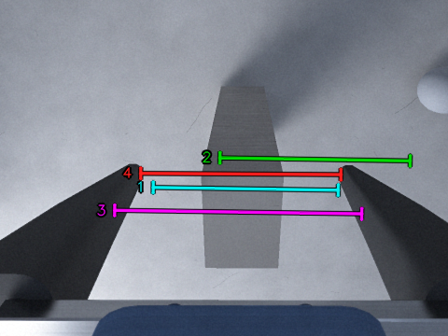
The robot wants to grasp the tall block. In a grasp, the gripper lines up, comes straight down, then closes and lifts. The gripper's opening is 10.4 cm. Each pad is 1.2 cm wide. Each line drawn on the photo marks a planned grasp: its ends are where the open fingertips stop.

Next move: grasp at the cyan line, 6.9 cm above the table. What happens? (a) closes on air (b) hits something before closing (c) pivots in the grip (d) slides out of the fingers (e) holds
e
